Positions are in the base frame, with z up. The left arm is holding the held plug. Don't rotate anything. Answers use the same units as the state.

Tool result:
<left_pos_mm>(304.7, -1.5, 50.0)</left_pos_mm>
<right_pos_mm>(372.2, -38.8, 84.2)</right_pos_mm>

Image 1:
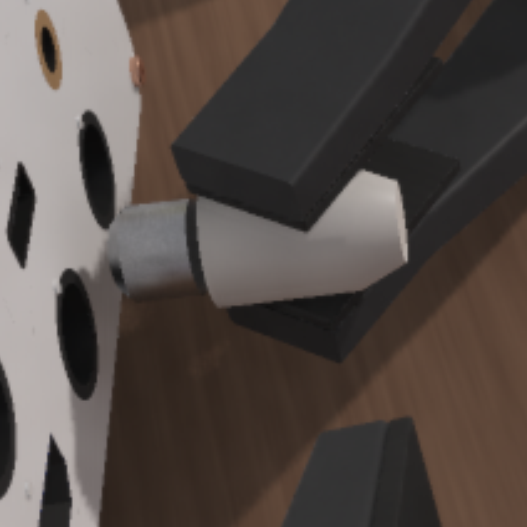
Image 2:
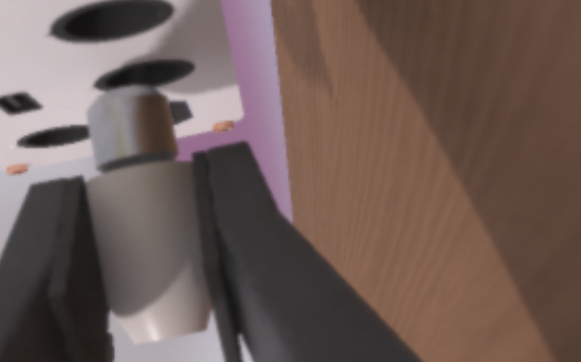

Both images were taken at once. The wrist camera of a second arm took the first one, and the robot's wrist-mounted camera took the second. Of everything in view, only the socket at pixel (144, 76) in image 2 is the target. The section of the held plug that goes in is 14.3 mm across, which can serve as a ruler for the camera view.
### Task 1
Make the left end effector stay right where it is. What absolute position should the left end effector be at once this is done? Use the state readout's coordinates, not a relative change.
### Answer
(304.7, -1.5, 50.0)
